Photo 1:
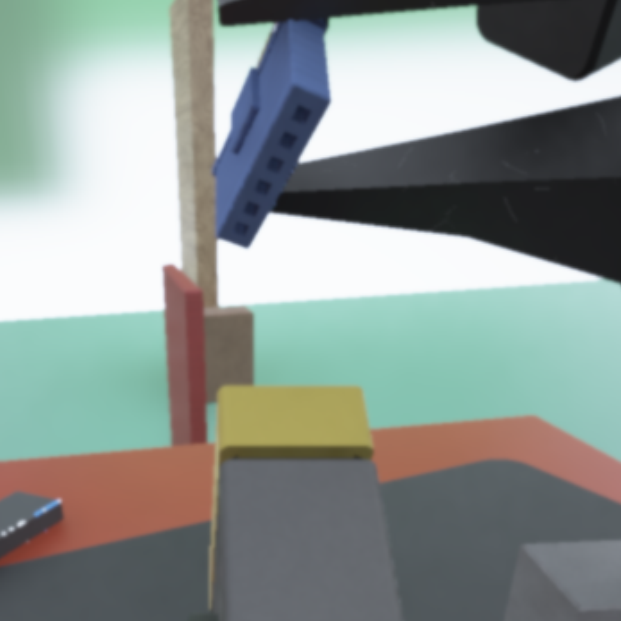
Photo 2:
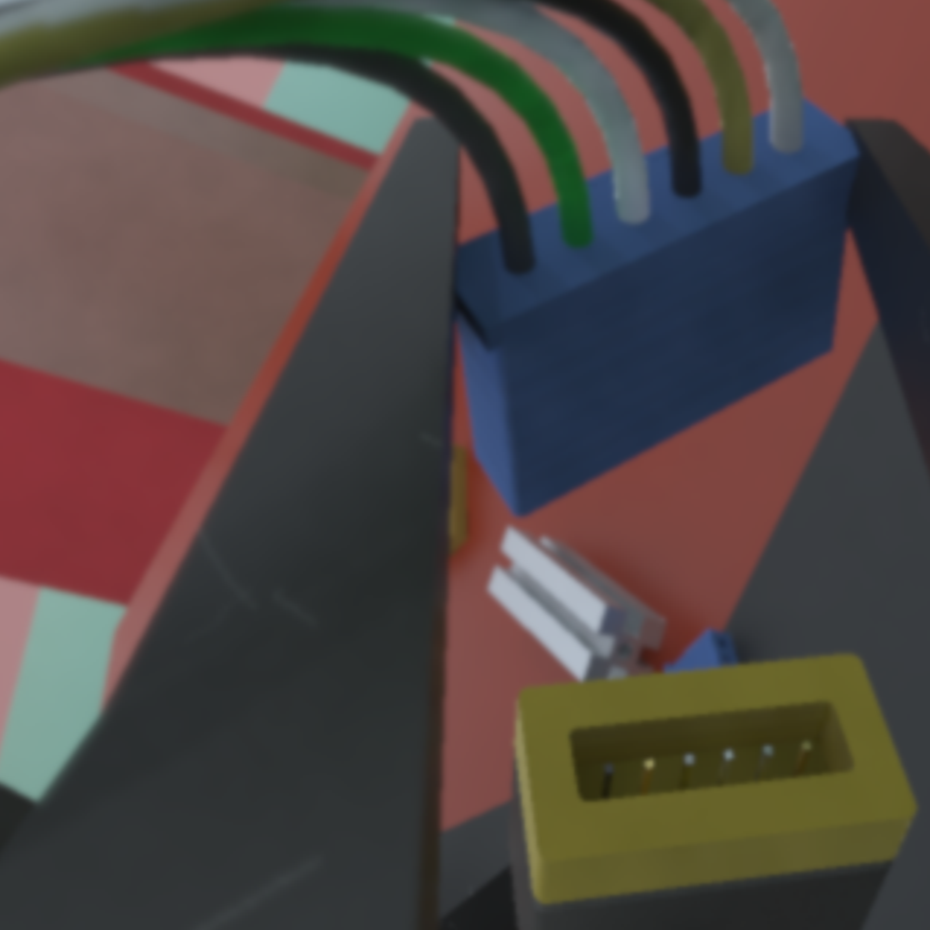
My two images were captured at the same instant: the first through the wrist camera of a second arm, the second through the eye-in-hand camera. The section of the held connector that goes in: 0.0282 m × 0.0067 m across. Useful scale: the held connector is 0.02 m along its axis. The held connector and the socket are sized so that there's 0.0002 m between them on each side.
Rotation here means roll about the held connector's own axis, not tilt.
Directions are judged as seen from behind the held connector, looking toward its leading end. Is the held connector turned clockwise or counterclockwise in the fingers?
Counterclockwise

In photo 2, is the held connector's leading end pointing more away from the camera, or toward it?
Away

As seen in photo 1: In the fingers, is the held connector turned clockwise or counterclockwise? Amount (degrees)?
Clockwise, 28 degrees
